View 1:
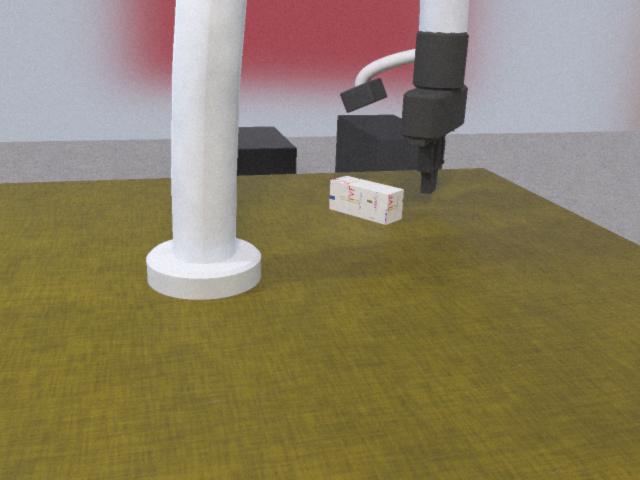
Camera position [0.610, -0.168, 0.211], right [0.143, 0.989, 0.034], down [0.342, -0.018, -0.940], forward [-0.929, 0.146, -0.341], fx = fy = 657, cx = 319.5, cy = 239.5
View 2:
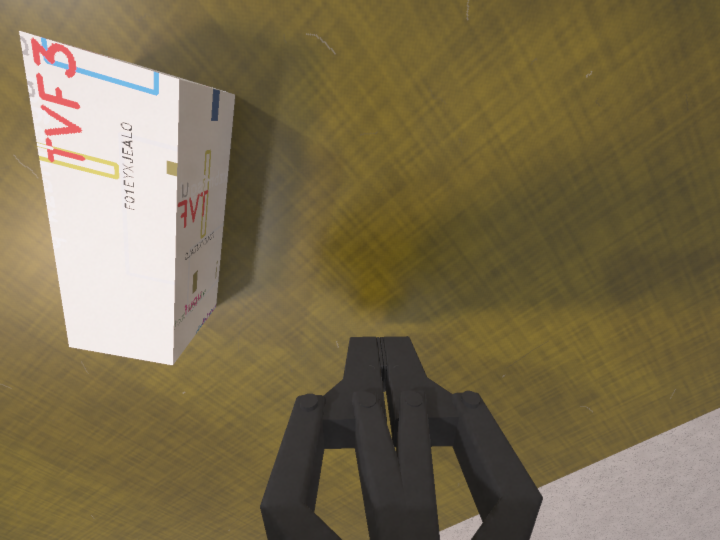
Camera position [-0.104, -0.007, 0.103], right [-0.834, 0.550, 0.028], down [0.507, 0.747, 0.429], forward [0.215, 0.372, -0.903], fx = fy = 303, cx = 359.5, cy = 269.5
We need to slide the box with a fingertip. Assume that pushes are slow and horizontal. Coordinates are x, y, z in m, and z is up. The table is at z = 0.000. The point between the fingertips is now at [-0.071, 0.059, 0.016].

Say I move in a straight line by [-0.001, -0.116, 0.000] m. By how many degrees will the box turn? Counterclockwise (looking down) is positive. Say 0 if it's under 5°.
33

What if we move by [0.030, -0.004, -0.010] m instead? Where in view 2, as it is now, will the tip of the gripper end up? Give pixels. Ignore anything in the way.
[310, 360]
